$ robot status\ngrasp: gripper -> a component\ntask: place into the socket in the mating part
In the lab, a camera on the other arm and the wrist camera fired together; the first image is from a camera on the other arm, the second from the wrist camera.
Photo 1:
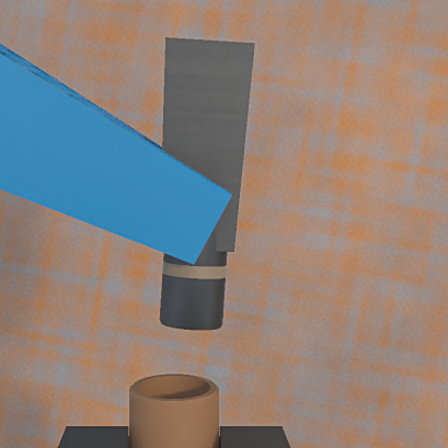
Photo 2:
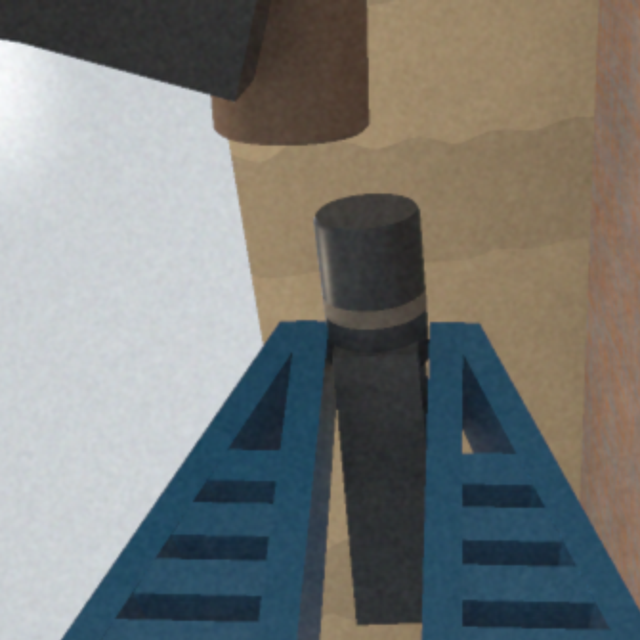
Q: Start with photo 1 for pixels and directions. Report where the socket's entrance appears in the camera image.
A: (174, 386)

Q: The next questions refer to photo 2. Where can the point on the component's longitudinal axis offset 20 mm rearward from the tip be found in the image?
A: (384, 396)

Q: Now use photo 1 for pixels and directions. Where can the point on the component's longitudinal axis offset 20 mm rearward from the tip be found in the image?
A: (198, 200)

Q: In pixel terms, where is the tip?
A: (190, 324)

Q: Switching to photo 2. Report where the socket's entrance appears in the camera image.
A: (291, 129)

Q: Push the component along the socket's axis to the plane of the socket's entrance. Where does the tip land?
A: (364, 122)

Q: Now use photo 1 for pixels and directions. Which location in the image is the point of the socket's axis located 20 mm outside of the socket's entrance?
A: (174, 257)

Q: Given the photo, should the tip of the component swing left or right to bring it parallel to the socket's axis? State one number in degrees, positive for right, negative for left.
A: +4

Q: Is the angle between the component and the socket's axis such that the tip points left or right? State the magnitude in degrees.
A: 4° left

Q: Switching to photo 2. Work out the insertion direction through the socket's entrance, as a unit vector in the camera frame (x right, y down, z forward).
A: [-0.01, -0.88, -0.47]

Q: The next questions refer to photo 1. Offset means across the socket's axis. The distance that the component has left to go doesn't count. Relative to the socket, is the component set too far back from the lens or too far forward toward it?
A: Too far back from the lens, 6.3 mm.

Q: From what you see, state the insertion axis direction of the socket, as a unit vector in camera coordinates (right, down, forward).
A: [0.00, 1.00, 0.07]

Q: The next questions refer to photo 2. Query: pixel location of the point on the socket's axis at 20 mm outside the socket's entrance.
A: (302, 338)

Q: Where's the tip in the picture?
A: (366, 210)

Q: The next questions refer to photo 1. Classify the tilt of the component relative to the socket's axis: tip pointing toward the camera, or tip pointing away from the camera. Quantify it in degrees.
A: 4° toward

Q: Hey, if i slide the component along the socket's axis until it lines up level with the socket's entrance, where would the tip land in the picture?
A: (190, 374)
